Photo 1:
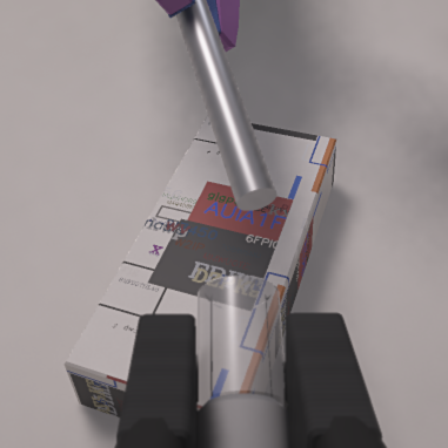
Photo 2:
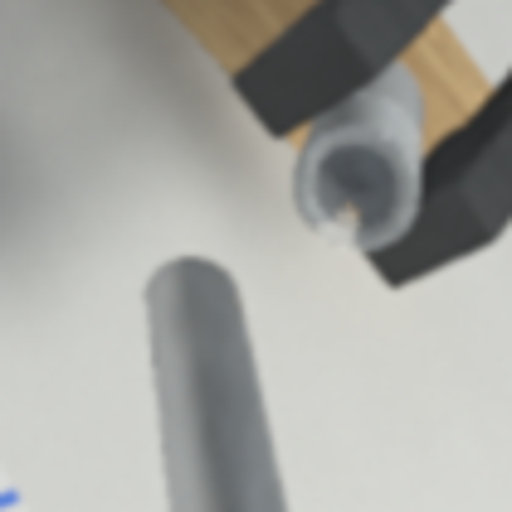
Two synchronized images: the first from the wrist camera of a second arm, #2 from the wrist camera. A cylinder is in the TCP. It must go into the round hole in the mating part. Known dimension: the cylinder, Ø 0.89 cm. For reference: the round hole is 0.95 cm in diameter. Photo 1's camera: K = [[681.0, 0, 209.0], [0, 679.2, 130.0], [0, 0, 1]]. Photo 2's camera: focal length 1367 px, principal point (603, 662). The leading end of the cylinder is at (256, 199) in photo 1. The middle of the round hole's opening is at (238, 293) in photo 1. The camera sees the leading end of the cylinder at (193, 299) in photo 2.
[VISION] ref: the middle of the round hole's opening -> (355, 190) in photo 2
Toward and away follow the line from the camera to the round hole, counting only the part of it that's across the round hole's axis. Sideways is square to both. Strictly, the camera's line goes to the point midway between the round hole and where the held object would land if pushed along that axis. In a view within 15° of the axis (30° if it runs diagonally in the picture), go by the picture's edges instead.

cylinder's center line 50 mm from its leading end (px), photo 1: (200, 34)
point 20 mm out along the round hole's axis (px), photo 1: (235, 196)
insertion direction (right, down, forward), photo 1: [0.00, 0.77, -0.64]
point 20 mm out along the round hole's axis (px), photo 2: (344, 238)
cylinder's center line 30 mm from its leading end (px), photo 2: (222, 470)
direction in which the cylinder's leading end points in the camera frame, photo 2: [-0.29, -0.65, 0.71]
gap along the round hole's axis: 28 mm
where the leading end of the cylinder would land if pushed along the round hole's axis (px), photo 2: (232, 222)
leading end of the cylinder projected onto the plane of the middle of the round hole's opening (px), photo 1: (264, 325)
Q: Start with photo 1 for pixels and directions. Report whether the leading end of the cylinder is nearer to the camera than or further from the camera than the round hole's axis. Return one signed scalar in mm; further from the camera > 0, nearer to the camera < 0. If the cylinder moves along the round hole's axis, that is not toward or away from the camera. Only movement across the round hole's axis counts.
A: 14
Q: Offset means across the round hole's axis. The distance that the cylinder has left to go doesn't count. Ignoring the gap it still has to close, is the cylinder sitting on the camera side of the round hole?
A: No
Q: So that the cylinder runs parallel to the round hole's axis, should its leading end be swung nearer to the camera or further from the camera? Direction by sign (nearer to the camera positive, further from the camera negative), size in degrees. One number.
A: 5
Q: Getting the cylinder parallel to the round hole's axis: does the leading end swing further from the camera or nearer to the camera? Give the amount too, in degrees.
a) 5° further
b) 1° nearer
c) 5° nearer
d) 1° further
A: c
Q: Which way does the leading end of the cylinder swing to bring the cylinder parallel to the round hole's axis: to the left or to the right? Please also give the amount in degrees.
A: left, 14°
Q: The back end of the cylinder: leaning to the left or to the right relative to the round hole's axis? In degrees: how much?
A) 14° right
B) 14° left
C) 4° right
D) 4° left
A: B
